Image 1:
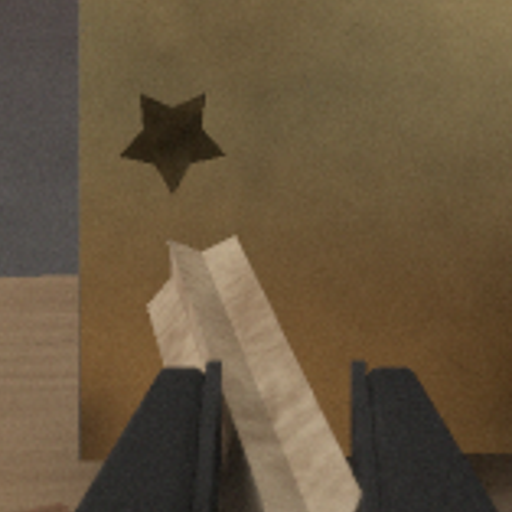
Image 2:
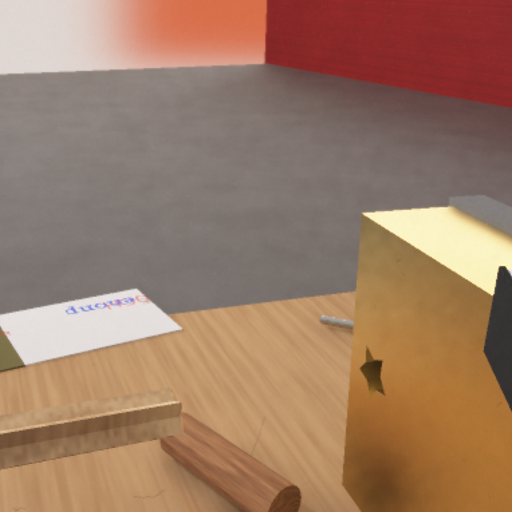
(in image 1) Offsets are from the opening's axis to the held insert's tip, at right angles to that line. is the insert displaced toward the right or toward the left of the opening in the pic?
toward the right

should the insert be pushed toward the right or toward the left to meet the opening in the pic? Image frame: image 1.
toward the left

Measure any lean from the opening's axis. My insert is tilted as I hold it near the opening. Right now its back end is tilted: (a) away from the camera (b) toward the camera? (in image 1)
b

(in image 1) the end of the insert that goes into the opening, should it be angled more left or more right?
right
